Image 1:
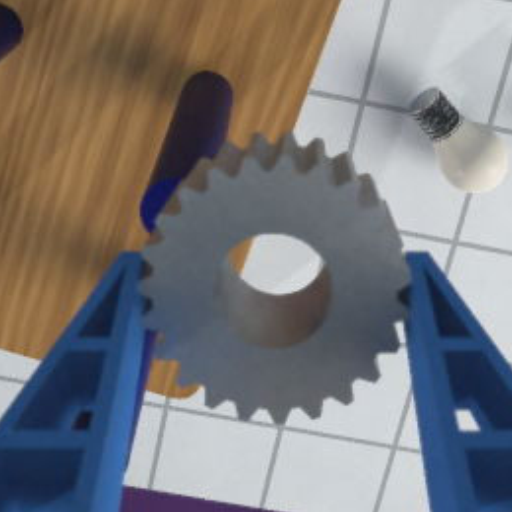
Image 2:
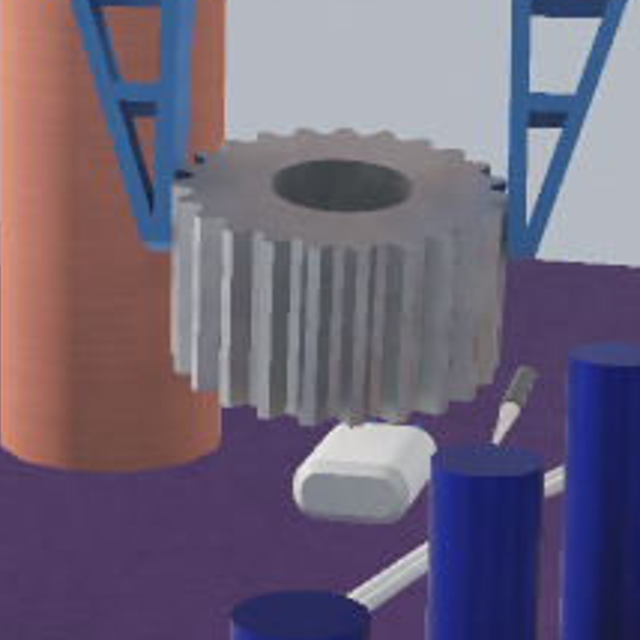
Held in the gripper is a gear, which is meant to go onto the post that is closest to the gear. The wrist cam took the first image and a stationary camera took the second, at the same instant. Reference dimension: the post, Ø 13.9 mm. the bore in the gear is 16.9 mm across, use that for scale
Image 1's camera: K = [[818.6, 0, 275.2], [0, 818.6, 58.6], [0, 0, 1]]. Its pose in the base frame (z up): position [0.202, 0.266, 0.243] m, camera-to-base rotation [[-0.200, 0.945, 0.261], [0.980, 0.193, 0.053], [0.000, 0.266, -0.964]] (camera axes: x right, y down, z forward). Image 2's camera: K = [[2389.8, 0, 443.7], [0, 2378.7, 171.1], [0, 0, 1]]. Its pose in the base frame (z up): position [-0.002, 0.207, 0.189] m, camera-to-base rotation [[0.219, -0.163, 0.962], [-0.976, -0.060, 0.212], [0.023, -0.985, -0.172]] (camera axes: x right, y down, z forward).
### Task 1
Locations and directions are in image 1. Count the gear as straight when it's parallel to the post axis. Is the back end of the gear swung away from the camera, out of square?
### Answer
No

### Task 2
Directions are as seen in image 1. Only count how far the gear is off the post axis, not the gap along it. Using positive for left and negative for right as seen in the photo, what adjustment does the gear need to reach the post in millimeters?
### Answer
+18.4 mm

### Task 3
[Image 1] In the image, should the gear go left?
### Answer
Yes

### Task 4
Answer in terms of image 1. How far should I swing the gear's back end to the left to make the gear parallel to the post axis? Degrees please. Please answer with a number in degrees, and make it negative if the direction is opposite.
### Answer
-3

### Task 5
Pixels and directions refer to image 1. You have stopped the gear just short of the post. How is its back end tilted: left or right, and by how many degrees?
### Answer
Left, 3°

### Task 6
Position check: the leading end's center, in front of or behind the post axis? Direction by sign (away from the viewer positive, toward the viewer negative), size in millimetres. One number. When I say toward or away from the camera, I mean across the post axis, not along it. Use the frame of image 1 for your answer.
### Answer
-2.6

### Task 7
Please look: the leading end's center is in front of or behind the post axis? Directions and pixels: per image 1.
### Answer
In front
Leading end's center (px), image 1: (278,245)
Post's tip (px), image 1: (177,212)
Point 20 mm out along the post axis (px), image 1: (162,267)
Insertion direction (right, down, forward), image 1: [0.00, -0.27, 0.96]
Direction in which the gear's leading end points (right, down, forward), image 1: [0.03, -0.08, 1.00]
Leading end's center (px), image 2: (335,352)
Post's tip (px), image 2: (487,460)
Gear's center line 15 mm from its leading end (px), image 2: (340,237)
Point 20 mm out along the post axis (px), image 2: (491,299)
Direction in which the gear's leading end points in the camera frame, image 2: [-0.05, 0.93, 0.36]
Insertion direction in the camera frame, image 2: [-0.02, 0.98, 0.17]
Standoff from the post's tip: 13.0 mm
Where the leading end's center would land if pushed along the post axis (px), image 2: (333,456)
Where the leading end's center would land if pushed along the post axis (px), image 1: (277,211)
